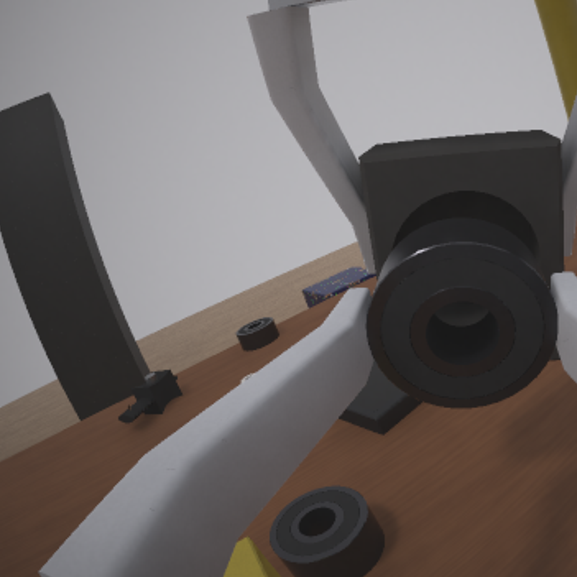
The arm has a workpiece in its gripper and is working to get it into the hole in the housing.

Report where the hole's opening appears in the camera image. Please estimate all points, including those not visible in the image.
(466, 264)
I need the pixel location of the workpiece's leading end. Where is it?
(461, 298)
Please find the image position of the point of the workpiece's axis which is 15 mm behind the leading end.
(462, 326)
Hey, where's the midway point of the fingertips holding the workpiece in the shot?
(462, 312)
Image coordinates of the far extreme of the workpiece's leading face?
(465, 367)
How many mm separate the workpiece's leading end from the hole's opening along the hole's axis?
17.0 mm
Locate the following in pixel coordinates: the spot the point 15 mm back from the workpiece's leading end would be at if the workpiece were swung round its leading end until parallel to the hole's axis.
(462, 326)
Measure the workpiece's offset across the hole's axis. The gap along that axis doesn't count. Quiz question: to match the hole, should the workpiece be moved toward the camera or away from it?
Toward it
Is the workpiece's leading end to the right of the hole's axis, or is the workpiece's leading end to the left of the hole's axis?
Left
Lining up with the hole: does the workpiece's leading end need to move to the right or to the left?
Right
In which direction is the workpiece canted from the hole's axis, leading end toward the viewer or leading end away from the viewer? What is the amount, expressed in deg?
0°
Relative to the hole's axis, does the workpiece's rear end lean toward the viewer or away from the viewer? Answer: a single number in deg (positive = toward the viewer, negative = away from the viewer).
0
